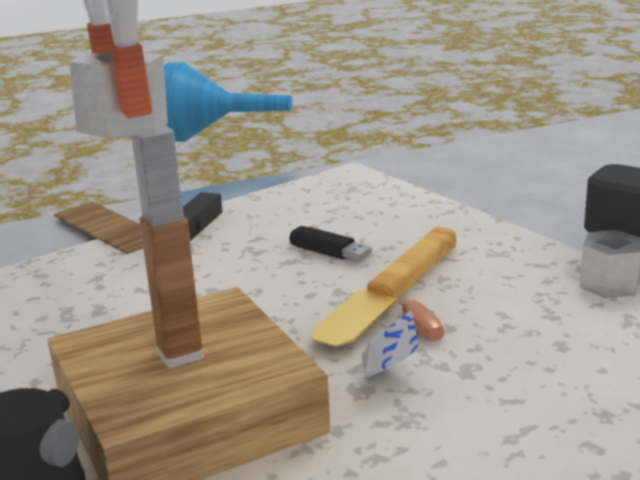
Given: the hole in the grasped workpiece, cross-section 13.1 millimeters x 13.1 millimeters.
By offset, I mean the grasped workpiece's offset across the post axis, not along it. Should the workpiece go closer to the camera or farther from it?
Farther
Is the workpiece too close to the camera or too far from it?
Too close
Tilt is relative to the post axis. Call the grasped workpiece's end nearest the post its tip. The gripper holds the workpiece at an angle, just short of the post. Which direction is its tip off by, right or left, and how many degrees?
Left, 3 degrees
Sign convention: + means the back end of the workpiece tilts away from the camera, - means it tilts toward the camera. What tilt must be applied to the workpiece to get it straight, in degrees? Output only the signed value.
-3
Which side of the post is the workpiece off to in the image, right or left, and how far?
Left, 10 mm
